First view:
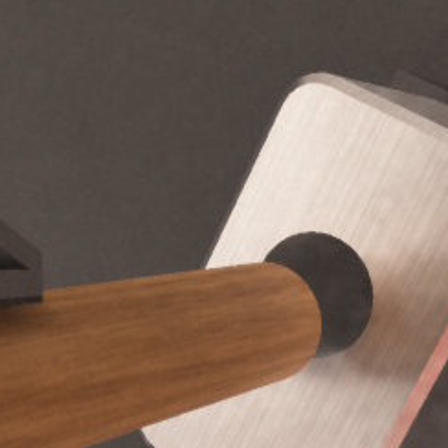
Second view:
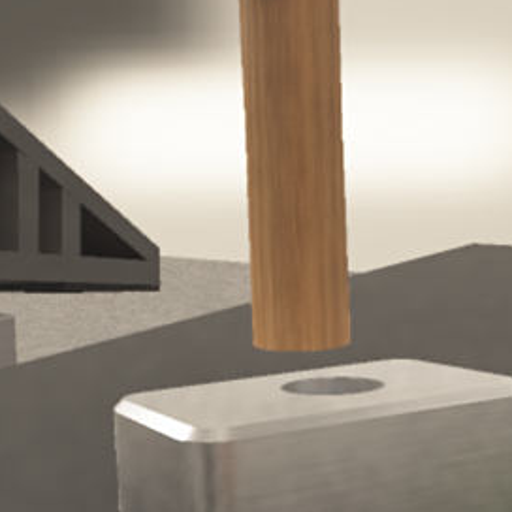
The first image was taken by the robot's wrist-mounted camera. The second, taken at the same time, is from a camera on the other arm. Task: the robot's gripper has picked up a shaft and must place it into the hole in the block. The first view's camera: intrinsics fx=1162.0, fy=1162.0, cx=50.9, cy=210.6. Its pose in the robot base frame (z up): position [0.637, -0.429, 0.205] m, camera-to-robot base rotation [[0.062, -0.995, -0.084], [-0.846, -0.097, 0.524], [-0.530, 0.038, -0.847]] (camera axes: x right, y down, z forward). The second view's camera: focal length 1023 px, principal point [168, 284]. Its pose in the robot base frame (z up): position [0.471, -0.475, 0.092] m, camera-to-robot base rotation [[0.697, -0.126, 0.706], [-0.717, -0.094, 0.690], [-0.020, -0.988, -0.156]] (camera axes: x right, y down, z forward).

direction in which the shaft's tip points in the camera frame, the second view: [0.05, 0.99, 0.11]
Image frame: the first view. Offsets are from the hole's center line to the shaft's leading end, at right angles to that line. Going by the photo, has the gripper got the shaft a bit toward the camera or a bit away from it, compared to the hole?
A bit away from the camera, 4.1 mm.
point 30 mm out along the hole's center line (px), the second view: [323, 212]
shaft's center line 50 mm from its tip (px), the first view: [58, 369]
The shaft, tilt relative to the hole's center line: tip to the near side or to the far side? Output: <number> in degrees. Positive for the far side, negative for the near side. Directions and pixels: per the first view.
1
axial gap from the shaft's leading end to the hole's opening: 7.9 mm
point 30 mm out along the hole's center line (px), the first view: [208, 307]
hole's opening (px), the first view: [312, 294]
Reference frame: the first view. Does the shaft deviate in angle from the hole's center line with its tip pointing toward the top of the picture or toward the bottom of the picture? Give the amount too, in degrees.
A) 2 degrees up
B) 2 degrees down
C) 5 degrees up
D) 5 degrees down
A
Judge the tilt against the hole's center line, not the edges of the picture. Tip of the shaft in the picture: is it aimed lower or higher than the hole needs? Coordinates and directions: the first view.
higher
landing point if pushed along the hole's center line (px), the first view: [289, 317]
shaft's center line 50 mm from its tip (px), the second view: [290, 47]
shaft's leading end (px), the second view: [301, 342]
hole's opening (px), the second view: [332, 385]
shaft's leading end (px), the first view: [264, 321]
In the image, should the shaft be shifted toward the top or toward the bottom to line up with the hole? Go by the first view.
Toward the top
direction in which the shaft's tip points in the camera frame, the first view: [0.57, -0.02, 0.82]
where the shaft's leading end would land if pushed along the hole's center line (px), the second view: [303, 387]
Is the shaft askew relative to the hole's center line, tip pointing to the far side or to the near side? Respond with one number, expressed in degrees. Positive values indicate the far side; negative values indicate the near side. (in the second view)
2
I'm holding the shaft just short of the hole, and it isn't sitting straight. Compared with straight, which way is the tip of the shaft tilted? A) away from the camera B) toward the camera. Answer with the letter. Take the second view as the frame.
A
